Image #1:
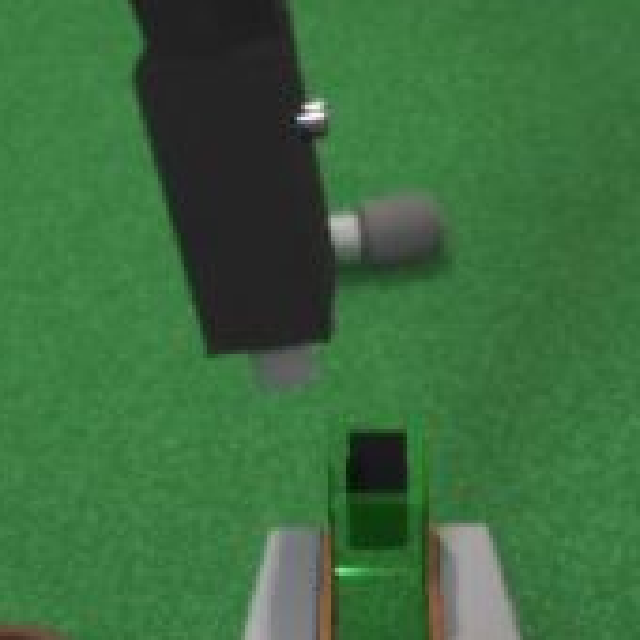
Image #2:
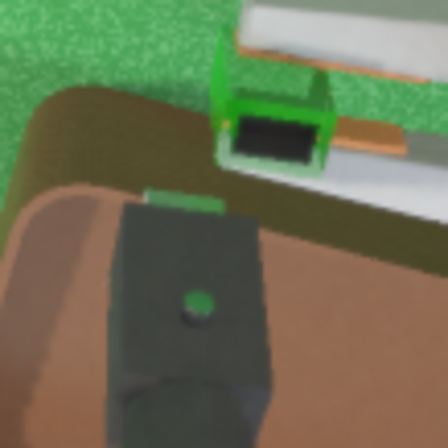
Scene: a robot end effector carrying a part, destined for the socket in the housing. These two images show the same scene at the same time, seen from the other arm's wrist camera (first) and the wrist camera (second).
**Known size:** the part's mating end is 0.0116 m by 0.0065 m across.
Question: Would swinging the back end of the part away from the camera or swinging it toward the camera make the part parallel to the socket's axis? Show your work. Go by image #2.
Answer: If it were straight, the part would be seen about 32° from end-on
It's seen about 39° from end-on
Its back end leans 39 - 32 = 7° away from the camera, so its leading end points toward the camera
=> Toward
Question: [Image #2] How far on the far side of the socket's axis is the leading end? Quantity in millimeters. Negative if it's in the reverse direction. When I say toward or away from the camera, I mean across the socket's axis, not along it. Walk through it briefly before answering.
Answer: Image #2: leading end at (180,210), socket at (275,139)
Image #1: leading end at (288,361), socket at (377,460)
Let g be the gap along the axis, d the offset away from image #2's camera, and s the offset to the right in image #2
s ≈ -14.7 mm
In image #2 it looks 7.9 mm out along the axis: 0.49 g + 0.87 d + 0.07 s = 7.9
In image #1 it looks 12.1 mm out along the axis: 0.81 g - 0.15 d - 0.57 s = 12.1
Solving: g = 5.9 mm, d = 7.0 mm
=> 7.0
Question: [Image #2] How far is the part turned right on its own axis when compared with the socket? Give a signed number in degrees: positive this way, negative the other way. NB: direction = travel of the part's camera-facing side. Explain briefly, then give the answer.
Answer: Across its leading end, its midline runs from (143,205) to (217,215)
Matched to the socket, that would run from (143,206) to (217,215)
So it's rolled about 1° right
=> 1
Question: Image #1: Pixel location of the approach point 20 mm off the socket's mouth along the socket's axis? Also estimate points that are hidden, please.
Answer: (374,307)
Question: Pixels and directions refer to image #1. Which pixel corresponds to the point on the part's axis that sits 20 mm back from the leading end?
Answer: (254,213)
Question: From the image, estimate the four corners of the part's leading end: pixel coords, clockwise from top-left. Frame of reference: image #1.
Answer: (266,340), (315,334), (311,384), (259,391)
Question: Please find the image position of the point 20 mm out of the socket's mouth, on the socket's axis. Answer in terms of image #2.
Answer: (285,212)
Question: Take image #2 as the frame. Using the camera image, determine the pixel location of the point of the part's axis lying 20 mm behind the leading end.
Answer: (183,305)
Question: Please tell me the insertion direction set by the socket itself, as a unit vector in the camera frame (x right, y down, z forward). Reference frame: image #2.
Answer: [0.00, -0.62, 0.79]
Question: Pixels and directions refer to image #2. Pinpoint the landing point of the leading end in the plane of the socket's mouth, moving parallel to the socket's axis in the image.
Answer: (180,189)
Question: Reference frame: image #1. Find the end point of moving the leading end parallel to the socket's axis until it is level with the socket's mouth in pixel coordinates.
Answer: (291,402)
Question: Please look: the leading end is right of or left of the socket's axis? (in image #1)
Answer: Left
